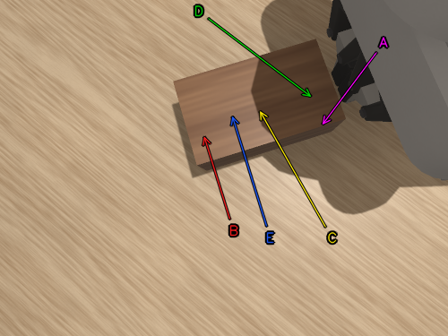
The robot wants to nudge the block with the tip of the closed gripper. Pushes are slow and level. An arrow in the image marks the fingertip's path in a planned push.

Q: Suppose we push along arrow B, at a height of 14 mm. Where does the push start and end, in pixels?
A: From (229, 218) to (204, 137)

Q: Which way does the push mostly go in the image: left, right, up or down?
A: up

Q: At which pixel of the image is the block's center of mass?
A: (258, 108)

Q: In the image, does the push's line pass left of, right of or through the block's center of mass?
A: Left of it

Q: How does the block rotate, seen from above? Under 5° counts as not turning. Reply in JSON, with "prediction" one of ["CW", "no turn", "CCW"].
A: {"prediction": "CW"}
